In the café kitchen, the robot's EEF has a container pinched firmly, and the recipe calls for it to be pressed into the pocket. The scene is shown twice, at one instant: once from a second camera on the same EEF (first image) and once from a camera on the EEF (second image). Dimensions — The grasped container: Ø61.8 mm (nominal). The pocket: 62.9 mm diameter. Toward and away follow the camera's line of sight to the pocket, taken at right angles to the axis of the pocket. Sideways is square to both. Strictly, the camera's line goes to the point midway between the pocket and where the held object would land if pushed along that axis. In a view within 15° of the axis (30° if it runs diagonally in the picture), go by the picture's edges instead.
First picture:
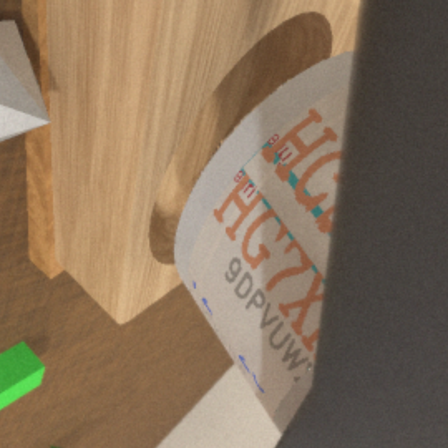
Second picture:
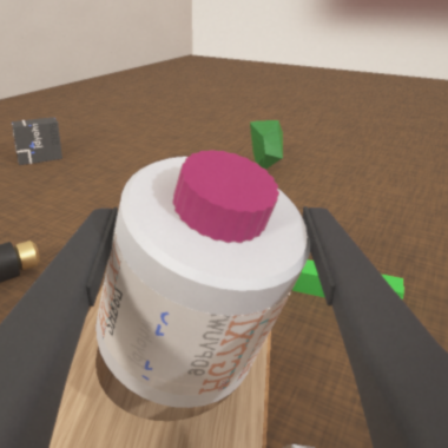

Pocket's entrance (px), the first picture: (236, 160)
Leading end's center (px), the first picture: (280, 190)
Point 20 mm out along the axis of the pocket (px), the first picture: (291, 209)
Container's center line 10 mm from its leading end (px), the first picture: (302, 218)
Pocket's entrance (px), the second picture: (172, 348)
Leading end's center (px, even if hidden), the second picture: (176, 330)
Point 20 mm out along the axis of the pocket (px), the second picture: (170, 313)
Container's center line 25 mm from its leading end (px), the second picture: (192, 287)
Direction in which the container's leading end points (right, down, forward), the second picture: [-0.26, 0.81, 0.52]
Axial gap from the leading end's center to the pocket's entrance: 16.7 mm
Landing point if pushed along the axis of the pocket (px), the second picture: (178, 360)
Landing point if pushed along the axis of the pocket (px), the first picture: (233, 147)
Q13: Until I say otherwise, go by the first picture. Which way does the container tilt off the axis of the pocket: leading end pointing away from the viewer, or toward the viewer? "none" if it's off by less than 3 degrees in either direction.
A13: Away
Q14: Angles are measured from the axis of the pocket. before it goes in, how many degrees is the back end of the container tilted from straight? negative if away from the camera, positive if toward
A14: +14°
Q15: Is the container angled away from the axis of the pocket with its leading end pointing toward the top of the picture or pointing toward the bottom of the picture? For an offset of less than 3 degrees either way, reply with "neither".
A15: Up
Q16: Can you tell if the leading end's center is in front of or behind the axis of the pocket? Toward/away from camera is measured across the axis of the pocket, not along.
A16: In front
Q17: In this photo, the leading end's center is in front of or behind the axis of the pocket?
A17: In front
